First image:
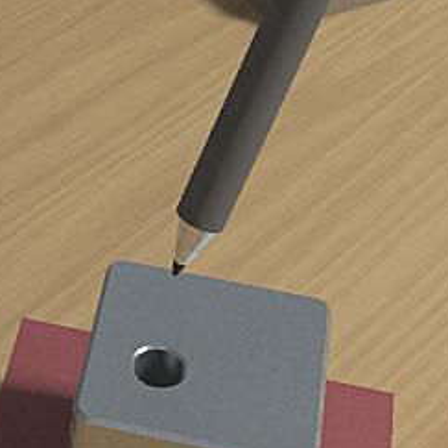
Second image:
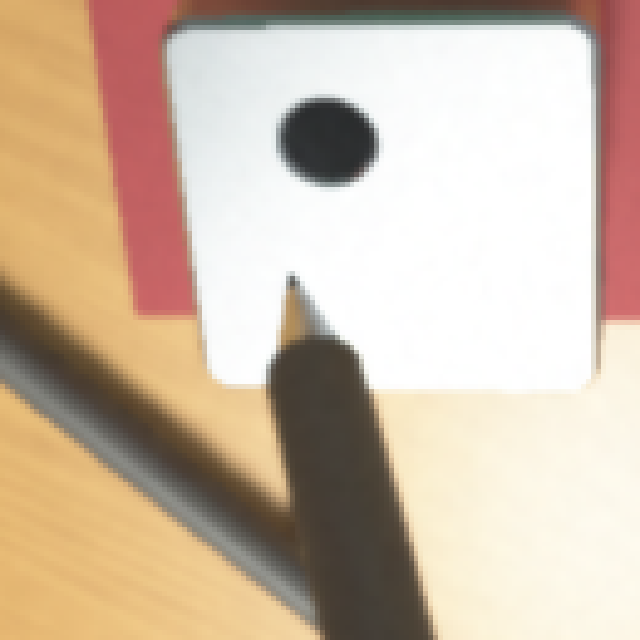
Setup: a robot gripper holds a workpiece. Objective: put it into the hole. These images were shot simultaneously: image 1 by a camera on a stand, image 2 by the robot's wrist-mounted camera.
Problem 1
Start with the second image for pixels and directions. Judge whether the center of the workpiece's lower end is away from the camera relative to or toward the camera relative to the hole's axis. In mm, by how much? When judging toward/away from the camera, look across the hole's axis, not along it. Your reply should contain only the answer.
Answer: away, 0.1 mm

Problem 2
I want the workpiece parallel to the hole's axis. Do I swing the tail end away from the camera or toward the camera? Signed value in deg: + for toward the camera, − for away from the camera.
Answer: 8

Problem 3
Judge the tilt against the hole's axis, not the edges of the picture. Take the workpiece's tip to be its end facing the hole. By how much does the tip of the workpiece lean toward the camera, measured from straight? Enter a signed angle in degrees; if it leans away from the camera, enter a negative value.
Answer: 8°

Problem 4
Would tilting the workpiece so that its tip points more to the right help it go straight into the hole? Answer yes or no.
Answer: yes

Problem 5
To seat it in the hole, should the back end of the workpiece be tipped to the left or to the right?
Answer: left
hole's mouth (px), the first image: (158, 366)
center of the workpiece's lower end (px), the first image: (174, 274)
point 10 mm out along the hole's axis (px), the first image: (166, 319)
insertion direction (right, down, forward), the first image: [-0.04, 0.78, 0.63]
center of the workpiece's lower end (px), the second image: (290, 273)
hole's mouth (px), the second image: (327, 143)
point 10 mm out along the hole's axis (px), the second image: (310, 207)
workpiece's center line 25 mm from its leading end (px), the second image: (356, 546)
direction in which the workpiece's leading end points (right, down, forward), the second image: [-0.20, -0.81, 0.56]
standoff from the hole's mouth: 19.1 mm
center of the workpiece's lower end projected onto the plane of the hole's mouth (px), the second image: (326, 143)
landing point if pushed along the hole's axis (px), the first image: (159, 366)

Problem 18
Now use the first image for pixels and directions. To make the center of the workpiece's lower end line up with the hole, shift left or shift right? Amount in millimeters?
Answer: left, 0.1 mm

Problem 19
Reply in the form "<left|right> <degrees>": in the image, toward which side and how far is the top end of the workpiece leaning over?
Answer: right 14

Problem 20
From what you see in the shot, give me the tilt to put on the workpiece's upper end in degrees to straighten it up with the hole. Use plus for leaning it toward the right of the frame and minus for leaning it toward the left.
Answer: -14°
